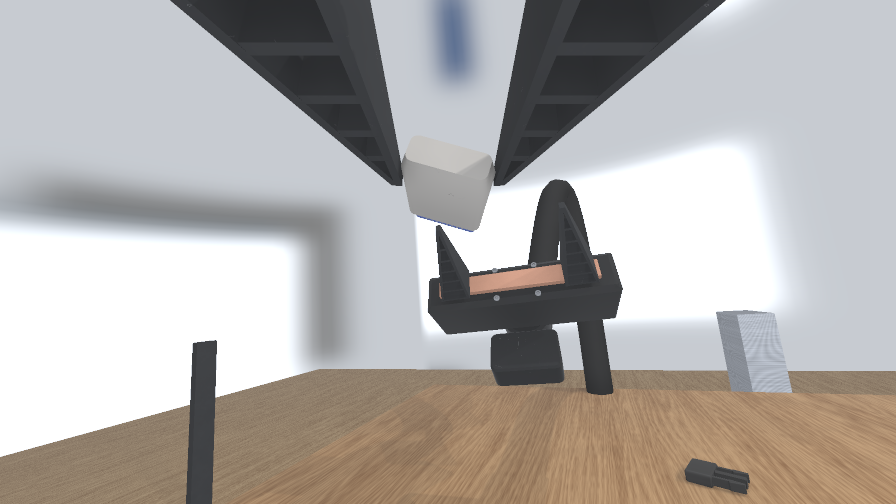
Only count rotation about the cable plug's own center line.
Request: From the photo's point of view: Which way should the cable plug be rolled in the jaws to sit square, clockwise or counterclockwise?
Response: counterclockwise
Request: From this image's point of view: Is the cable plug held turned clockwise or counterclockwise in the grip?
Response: clockwise
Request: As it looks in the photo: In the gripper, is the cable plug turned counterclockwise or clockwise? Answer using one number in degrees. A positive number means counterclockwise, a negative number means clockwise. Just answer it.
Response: -16.8
